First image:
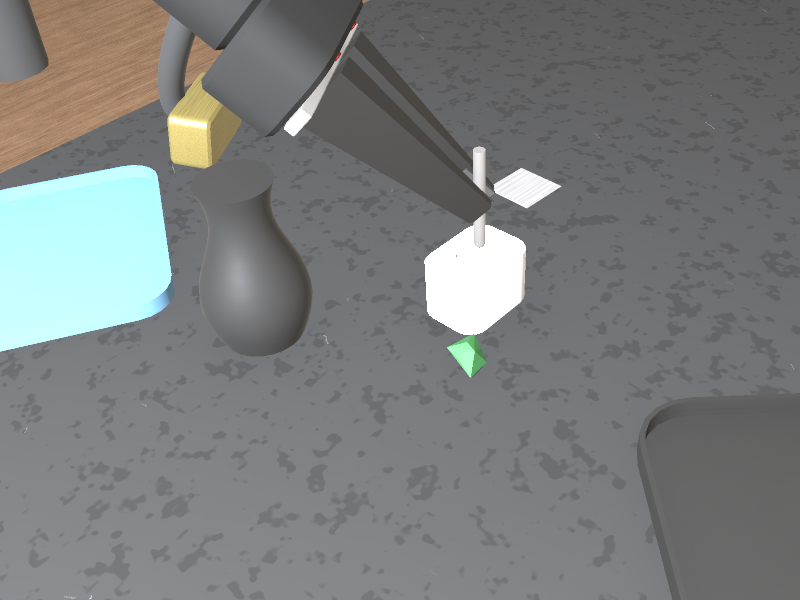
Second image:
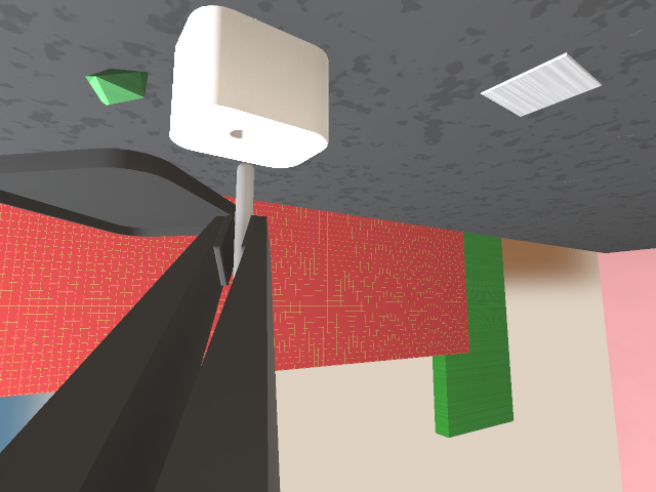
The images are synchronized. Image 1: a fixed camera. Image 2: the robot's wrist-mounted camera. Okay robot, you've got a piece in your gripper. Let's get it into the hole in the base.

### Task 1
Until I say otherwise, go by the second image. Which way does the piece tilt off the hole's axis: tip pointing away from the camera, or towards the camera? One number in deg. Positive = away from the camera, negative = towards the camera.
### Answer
0
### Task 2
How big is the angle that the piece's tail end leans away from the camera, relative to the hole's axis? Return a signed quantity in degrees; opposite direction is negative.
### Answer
0
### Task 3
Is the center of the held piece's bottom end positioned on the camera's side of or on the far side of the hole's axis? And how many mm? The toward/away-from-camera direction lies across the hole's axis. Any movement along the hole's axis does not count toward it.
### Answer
far side, 8.7 mm
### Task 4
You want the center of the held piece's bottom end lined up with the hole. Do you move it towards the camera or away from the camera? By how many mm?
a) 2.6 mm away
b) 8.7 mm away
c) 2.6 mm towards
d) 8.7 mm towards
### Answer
d
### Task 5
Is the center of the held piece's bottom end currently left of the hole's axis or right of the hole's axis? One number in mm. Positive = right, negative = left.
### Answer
1.8
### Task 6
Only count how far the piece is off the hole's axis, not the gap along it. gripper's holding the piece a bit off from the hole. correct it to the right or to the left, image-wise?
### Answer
to the left
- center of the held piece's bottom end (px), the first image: (479, 246)
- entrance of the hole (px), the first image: (463, 255)
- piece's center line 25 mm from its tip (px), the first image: (479, 207)
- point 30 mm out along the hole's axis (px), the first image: (462, 209)
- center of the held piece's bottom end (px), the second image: (245, 162)
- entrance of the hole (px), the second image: (241, 135)
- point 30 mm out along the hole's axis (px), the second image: (238, 219)
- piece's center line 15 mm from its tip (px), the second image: (244, 202)
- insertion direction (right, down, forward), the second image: [0.00, -0.99, 0.15]
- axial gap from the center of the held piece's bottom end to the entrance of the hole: 6.8 mm
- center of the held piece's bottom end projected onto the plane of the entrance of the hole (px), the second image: (246, 145)
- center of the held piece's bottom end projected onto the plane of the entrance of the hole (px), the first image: (479, 256)
